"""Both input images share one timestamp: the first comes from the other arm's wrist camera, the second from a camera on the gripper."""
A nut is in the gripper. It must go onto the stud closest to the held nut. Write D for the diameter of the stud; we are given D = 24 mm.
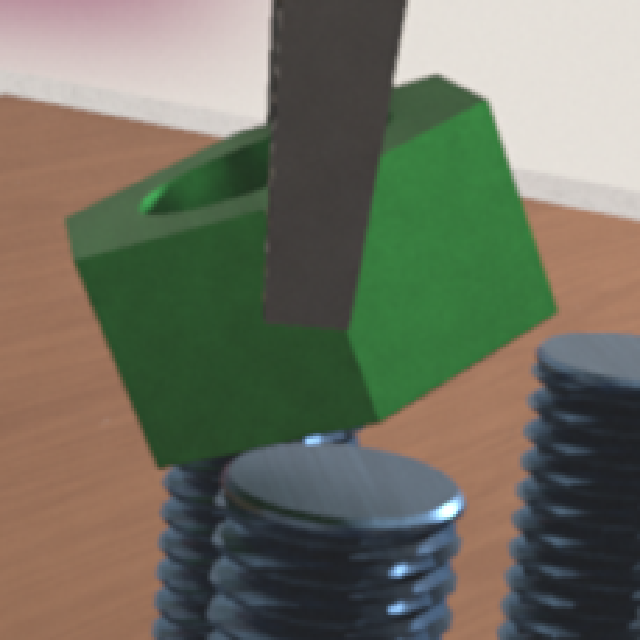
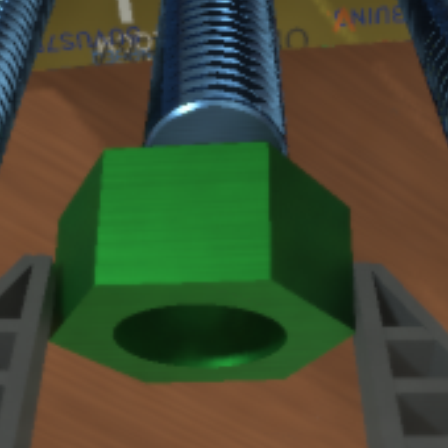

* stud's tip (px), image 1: [343, 479]
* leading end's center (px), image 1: [339, 363]
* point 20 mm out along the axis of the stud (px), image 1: [363, 273]
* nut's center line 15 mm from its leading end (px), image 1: [285, 216]
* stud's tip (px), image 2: [215, 164]
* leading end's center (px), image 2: [201, 211]
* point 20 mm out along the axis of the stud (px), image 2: [214, 243]
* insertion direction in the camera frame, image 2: [-0.05, -0.58, 0.81]
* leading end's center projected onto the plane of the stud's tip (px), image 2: [203, 171]
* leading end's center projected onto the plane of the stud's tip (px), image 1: [328, 471]
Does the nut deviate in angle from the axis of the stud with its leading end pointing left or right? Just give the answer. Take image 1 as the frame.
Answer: right
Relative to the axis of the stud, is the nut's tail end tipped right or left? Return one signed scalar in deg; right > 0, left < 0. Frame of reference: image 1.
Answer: -24.7
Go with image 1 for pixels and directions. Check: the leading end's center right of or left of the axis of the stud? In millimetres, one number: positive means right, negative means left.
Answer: -1.4
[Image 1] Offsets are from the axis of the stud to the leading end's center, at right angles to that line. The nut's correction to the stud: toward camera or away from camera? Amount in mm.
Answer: Toward camera, 1.8 mm.
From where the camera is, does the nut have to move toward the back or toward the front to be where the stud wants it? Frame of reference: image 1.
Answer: front
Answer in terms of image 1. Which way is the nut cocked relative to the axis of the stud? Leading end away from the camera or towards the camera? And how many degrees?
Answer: 2.1° away
